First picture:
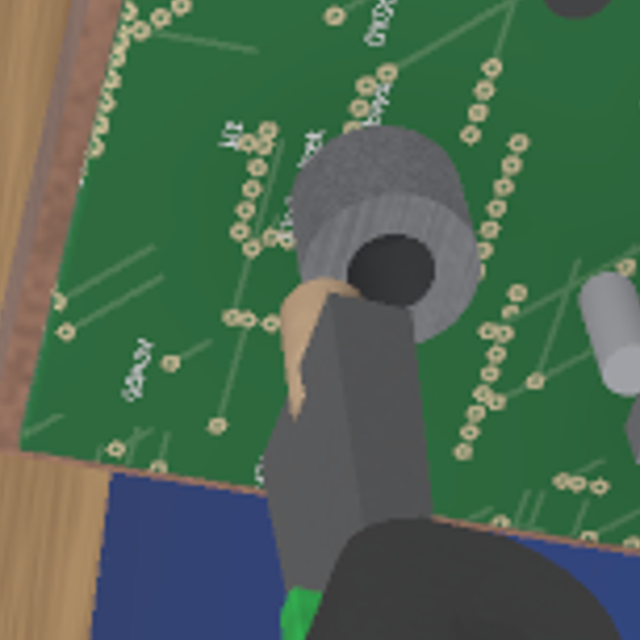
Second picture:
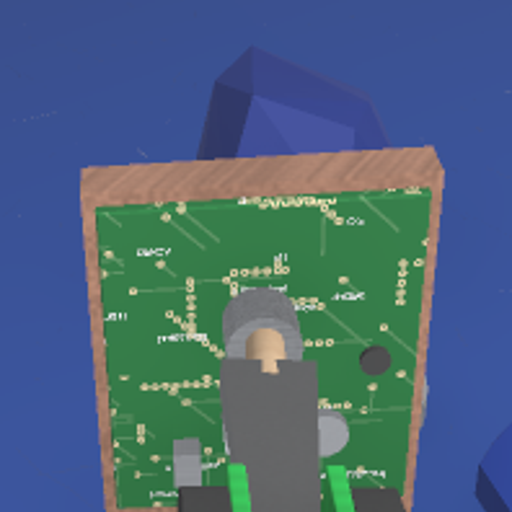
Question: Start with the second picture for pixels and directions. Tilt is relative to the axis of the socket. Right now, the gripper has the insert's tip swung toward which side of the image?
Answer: Right

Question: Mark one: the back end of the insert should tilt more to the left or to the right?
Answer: right

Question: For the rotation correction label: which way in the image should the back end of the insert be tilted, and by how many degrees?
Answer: Right, 2°

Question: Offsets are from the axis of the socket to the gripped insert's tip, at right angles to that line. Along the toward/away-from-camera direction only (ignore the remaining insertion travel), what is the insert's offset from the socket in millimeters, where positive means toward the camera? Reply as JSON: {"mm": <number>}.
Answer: {"mm": 4.5}
